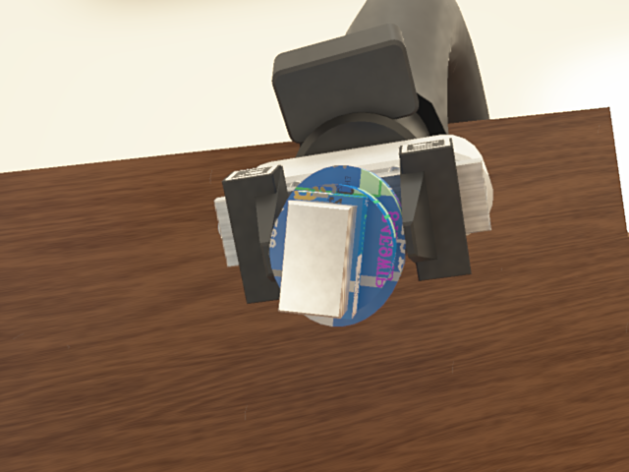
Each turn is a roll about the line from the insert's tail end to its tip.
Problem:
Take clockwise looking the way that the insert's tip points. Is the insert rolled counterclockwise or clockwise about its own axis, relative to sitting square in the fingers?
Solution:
Counterclockwise
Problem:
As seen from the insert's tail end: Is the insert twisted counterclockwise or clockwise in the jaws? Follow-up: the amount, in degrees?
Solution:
Counterclockwise, 14°
